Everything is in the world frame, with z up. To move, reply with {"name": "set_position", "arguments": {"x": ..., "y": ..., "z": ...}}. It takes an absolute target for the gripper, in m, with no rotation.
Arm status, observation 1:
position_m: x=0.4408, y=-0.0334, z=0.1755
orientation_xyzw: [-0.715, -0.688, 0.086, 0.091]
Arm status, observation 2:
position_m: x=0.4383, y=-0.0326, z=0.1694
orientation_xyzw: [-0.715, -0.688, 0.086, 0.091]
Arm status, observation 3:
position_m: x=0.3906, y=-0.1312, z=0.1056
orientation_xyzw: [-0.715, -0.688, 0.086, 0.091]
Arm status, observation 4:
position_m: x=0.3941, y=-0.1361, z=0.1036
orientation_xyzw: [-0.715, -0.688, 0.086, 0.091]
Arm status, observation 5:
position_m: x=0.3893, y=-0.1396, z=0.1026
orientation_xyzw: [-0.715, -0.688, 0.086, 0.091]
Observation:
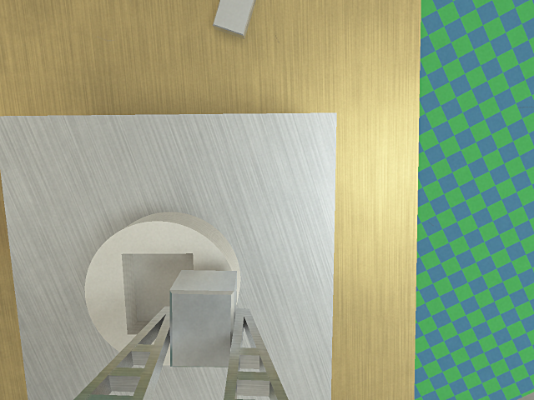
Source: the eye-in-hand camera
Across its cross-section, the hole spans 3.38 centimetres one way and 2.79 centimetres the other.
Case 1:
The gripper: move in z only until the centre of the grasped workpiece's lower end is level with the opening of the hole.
{"name": "set_position", "arguments": {"x": 0.3893, "y": -0.1396, "z": 0.0943}}
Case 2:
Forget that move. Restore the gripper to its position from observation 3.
{"name": "set_position", "arguments": {"x": 0.3906, "y": -0.1312, "z": 0.1056}}
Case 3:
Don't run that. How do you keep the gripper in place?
{"name": "set_position", "arguments": {"x": 0.3893, "y": -0.1396, "z": 0.1026}}
